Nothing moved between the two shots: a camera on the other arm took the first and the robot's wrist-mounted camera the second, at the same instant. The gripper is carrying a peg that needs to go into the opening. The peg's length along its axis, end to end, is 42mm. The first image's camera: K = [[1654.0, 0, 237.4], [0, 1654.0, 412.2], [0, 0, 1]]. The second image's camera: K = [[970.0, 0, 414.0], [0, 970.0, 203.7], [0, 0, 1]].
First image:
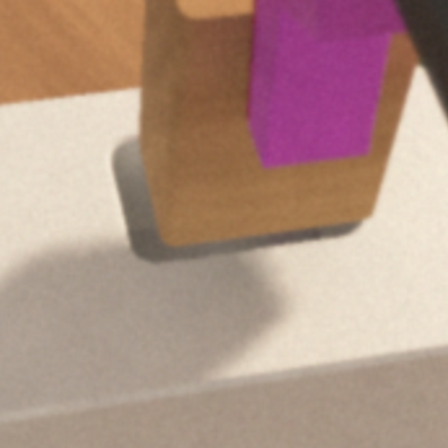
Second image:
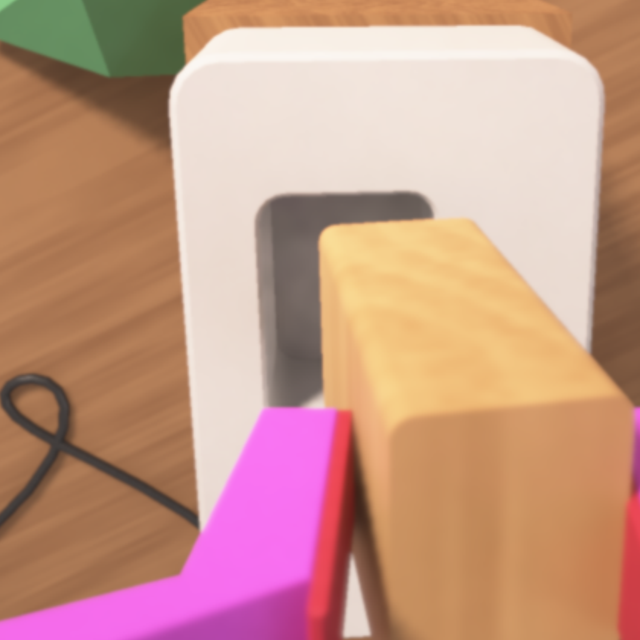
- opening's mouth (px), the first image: [233, 185]
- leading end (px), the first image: [255, 172]
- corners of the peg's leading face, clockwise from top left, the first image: [135, 128], [343, 101], [378, 218], [162, 248]
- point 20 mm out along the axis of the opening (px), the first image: [243, 75]
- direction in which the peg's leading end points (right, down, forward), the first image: [-0.09, 0.44, 0.89]
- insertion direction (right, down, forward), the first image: [-0.06, 0.55, 0.83]
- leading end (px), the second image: [400, 335]
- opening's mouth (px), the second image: [349, 315]
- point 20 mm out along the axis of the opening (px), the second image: [352, 392]
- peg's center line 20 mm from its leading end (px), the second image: [440, 422]
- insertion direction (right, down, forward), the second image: [-0.08, -0.29, 0.95]
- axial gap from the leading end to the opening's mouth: 8.6 mm
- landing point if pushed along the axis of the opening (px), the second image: [396, 305]
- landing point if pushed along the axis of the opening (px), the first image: [251, 217]

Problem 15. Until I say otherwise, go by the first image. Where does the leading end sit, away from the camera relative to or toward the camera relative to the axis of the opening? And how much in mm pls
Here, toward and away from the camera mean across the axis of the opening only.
5.1 mm toward

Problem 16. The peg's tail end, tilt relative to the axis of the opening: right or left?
right

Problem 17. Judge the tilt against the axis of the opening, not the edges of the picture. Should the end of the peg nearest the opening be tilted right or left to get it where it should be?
right

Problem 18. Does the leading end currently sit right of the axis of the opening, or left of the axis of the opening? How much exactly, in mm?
2.7 mm right

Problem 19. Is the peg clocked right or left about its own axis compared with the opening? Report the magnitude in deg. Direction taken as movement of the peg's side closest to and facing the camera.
0 degrees

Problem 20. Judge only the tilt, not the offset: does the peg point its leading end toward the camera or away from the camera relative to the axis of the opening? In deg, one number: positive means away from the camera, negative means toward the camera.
7

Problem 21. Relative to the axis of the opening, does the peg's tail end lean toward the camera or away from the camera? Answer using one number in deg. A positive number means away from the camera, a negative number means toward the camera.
-7

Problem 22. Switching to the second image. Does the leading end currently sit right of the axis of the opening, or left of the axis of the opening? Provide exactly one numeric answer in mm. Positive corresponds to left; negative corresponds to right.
-5.7

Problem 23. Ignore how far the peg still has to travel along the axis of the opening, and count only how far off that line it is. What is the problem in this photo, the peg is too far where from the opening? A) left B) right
B
